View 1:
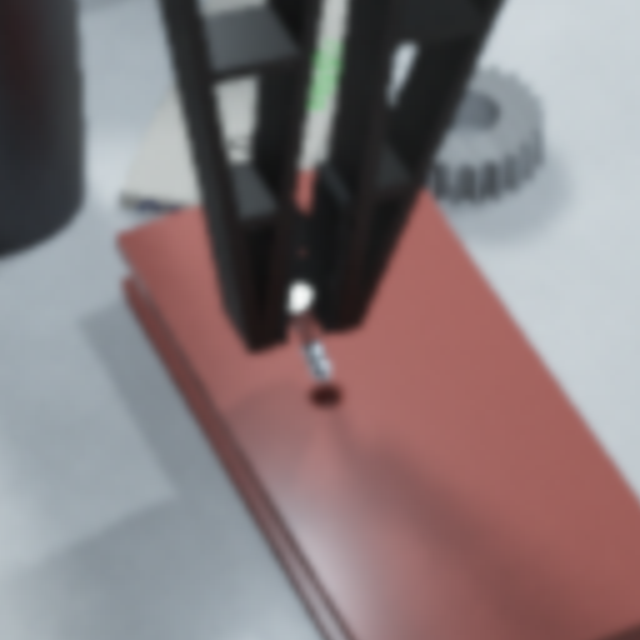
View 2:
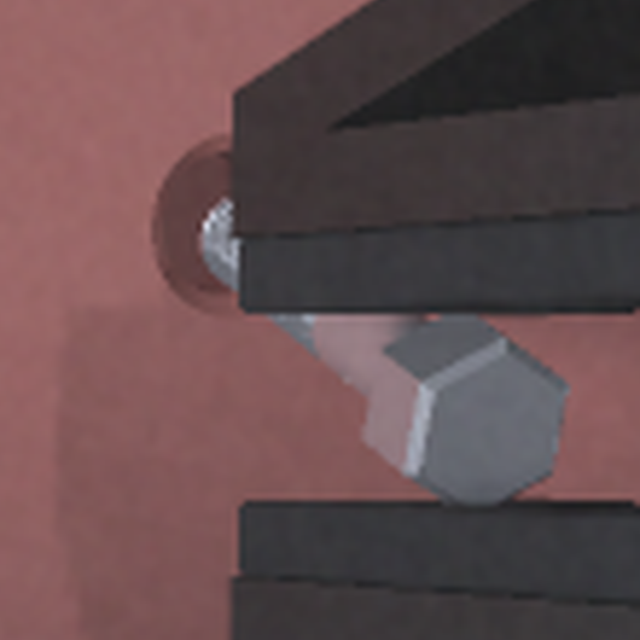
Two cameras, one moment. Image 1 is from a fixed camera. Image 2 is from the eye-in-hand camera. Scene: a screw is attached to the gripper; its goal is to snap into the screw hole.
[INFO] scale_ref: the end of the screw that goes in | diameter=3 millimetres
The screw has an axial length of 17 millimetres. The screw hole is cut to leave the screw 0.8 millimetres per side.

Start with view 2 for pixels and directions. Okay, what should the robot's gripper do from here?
Tilt the screw's rear end 11.9 degrees up in the image, pivoting on its tip. Move the screw 1.4 mm away from the camera. Then push it straight in.
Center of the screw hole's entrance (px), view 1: (326, 395)
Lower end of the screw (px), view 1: (321, 373)
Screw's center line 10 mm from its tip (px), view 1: (304, 330)
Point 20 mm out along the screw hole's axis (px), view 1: (320, 299)
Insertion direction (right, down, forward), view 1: [-0.01, 0.73, 0.69]
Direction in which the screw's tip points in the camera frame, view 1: [0.19, 0.67, 0.72]
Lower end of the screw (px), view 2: (243, 235)
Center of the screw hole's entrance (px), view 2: (235, 224)
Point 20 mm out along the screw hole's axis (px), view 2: (564, 308)
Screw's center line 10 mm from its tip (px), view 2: (382, 345)
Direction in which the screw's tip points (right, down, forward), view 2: [-0.36, -0.35, 0.86]
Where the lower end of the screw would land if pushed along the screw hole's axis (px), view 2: (195, 223)
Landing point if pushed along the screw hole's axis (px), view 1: (322, 389)

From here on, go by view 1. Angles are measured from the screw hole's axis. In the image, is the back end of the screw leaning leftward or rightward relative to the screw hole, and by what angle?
Leftward, 11.6°

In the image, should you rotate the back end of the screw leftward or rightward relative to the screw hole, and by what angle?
Rightward, 11.6°
